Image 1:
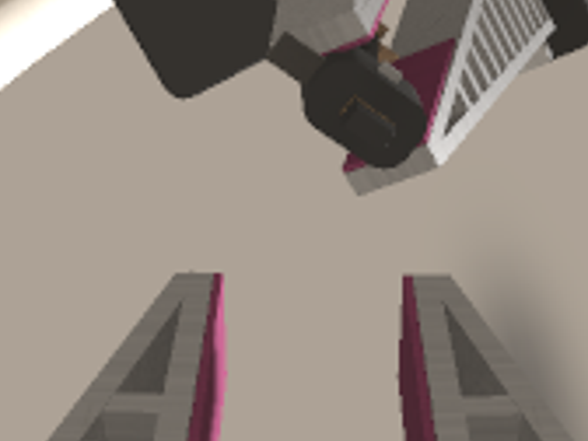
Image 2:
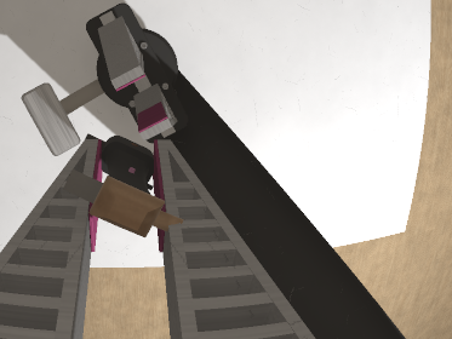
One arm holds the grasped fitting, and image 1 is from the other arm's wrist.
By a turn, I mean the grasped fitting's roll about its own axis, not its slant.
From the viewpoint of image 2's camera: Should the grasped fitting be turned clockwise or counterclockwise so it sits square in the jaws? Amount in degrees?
counterclockwise, 25°
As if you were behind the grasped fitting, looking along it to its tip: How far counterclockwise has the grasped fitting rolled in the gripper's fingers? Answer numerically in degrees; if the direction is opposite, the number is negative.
-25
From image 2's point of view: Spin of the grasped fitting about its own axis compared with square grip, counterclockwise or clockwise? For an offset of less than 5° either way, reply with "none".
clockwise
